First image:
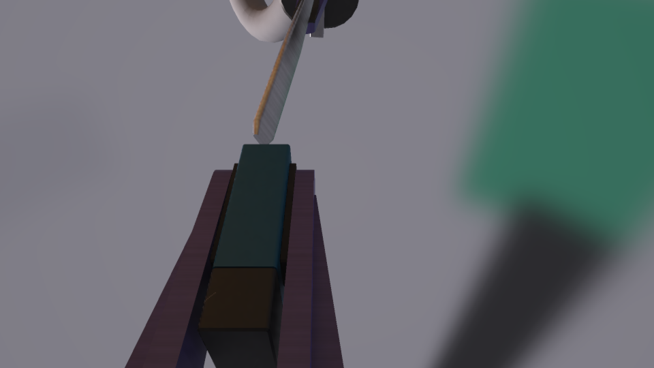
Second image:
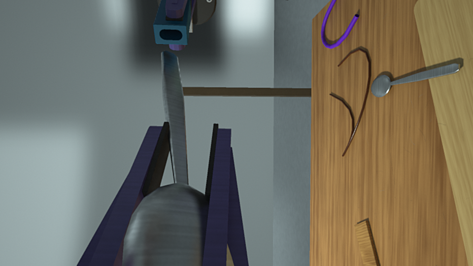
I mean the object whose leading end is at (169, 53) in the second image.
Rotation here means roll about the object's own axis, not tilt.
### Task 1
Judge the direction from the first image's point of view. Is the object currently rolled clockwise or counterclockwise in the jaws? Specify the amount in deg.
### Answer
26° counterclockwise
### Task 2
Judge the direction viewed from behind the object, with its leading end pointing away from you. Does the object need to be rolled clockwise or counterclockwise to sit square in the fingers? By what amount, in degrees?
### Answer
26° counterclockwise
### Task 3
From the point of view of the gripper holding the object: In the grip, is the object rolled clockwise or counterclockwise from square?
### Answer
Clockwise
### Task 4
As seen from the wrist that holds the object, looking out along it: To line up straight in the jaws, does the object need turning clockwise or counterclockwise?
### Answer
Counterclockwise
